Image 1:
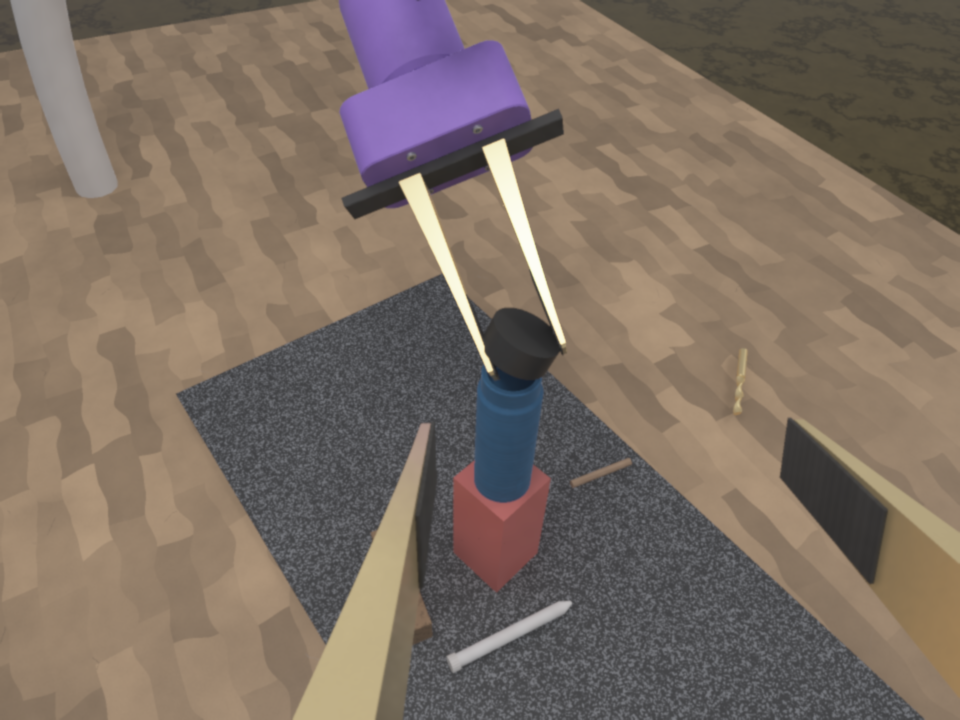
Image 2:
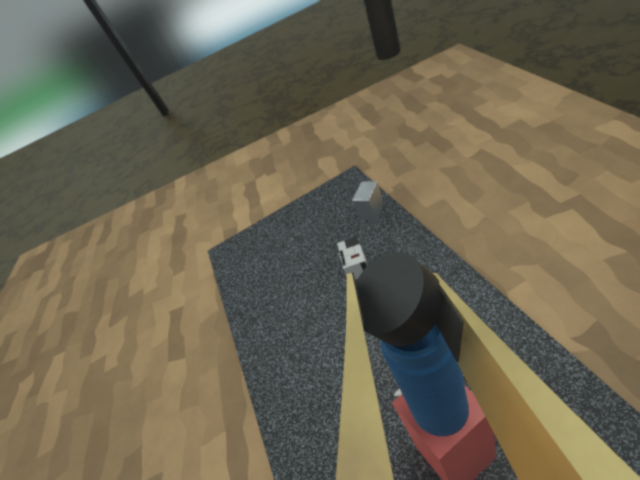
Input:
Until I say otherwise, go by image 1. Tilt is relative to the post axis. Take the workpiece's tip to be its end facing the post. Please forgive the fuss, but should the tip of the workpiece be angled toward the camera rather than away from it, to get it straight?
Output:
No

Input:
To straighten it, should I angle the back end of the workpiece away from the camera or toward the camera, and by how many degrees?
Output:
Toward the camera, 11 degrees

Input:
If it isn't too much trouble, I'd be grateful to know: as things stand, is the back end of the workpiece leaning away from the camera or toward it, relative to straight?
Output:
Away

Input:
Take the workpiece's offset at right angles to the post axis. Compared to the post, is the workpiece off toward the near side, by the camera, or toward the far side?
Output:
Toward the near side, 1.3 mm.

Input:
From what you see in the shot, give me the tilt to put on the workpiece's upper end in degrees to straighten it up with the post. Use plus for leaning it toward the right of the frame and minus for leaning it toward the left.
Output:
-22°
